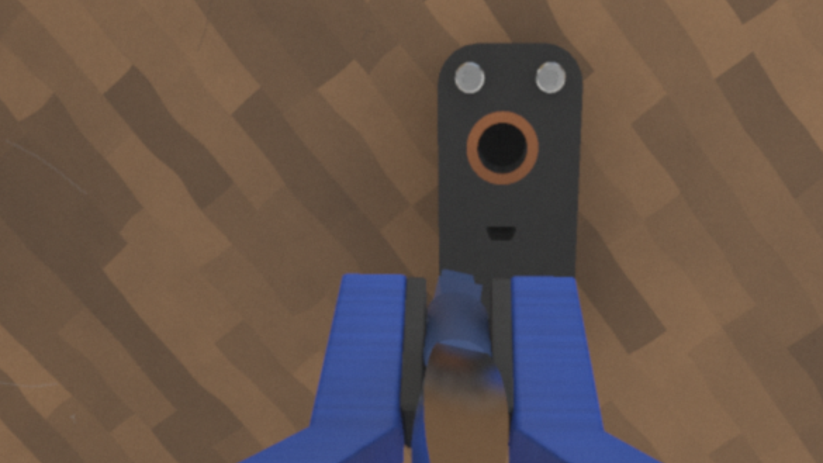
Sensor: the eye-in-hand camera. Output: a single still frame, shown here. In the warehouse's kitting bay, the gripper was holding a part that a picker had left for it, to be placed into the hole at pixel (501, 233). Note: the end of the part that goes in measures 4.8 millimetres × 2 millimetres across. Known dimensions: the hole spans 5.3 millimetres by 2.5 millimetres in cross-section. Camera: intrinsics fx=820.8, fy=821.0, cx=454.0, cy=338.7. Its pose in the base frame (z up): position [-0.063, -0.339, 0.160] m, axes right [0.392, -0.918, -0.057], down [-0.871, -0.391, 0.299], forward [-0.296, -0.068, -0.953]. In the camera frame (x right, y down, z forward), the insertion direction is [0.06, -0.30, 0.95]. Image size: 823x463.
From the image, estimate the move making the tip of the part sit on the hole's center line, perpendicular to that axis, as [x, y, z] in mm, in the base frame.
[5.4, -4.9, 0.0]
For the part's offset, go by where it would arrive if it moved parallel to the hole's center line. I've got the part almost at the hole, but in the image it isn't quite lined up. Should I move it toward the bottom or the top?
top
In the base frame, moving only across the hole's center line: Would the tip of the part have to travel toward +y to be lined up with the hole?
No
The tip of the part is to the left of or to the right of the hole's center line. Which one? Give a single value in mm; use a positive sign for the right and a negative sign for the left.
-6.7
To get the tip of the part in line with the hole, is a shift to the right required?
Yes
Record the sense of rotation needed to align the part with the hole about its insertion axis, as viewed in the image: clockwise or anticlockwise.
anticlockwise
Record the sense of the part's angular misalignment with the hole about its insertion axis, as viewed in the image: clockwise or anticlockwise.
clockwise
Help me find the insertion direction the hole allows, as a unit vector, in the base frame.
[0.00, 0.00, -1.00]
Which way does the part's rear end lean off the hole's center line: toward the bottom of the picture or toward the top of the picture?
Down
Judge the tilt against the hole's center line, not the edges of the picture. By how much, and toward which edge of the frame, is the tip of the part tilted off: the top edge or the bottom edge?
2° toward the top edge
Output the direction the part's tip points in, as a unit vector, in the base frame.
[0.01, 0.07, -1.00]
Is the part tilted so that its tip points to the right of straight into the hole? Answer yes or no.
no
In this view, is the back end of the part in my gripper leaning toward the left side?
No
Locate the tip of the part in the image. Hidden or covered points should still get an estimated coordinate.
[456, 277]
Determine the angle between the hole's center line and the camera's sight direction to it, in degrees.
10 deg
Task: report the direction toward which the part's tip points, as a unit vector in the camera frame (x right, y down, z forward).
[0.00, -0.34, 0.94]
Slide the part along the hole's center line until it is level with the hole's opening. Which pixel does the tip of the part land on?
[463, 250]
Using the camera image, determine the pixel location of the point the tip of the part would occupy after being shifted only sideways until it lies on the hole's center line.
[500, 258]
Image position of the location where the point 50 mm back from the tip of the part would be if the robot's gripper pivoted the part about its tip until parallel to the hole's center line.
[428, 397]
